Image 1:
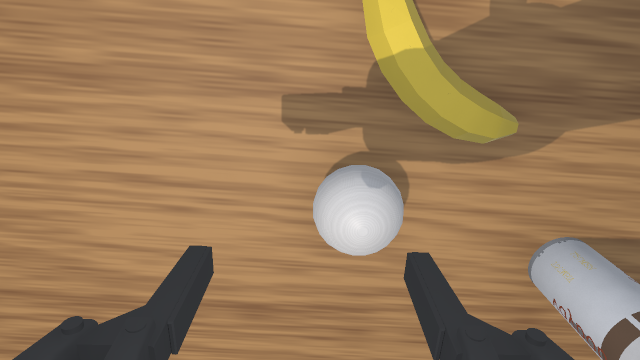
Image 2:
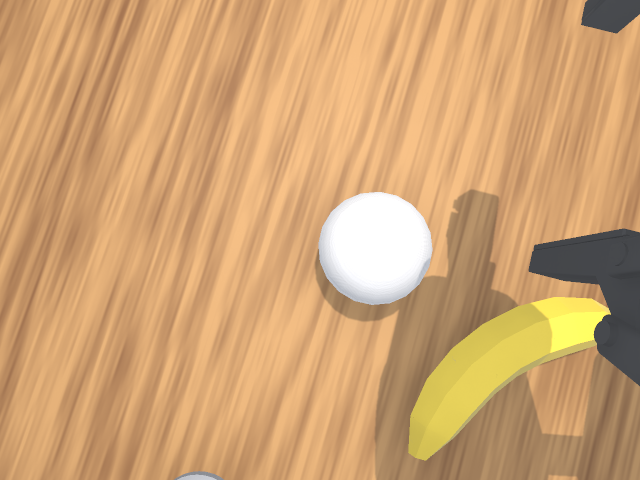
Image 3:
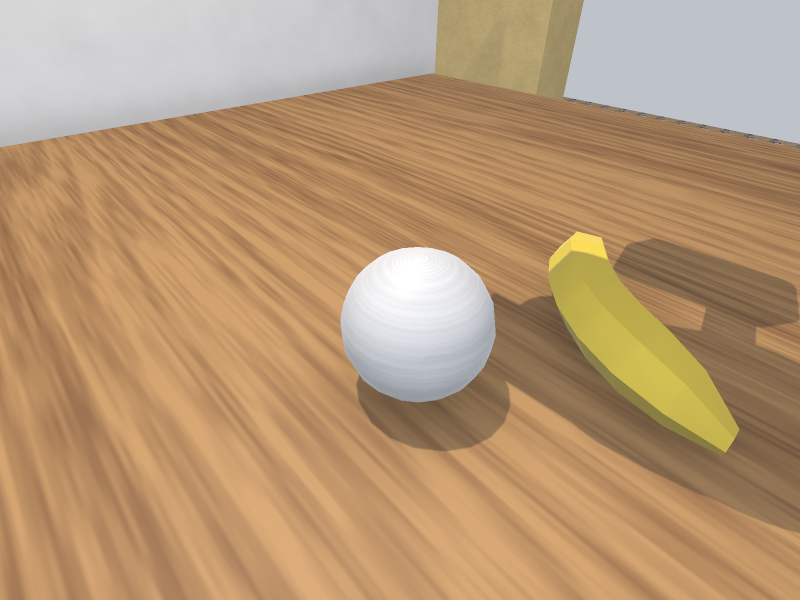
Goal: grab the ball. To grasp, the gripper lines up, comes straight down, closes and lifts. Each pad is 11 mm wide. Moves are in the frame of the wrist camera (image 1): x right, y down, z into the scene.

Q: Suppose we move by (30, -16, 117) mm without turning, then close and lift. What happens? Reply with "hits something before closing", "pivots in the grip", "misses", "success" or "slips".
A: success
